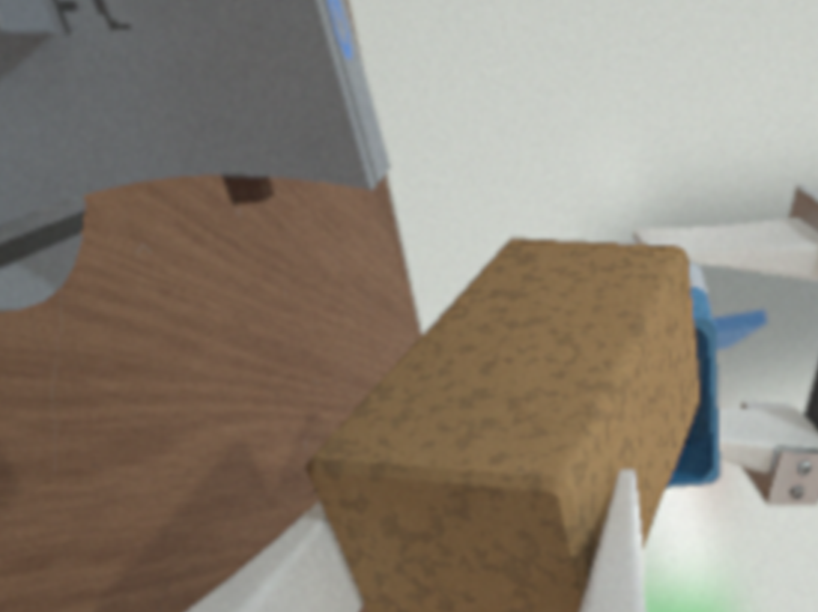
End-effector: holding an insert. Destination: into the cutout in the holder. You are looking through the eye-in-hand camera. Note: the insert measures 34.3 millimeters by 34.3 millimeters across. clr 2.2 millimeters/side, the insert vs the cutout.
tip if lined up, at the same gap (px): (623, 433)
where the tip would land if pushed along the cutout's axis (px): (607, 305)
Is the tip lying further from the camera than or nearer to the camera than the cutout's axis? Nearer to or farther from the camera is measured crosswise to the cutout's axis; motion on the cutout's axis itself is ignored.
nearer
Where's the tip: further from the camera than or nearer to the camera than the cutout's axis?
nearer
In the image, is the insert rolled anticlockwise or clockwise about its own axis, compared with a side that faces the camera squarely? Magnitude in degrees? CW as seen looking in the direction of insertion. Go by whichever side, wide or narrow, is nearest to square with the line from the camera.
32.8° anticlockwise
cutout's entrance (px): (622, 412)
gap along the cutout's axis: 9 mm
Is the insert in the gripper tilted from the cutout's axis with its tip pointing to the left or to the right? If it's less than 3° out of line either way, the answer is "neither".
right
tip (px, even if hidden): (608, 323)
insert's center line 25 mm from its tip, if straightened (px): (609, 384)
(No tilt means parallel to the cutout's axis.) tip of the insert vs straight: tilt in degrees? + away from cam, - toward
-5.9°
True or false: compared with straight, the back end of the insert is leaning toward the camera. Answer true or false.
false
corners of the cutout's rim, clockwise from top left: (515, 336), (708, 324), (714, 479), (543, 494)
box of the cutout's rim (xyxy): [515, 324, 714, 494]
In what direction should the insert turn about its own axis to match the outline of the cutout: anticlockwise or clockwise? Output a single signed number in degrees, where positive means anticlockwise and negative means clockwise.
-0.8
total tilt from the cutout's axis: 17.7°
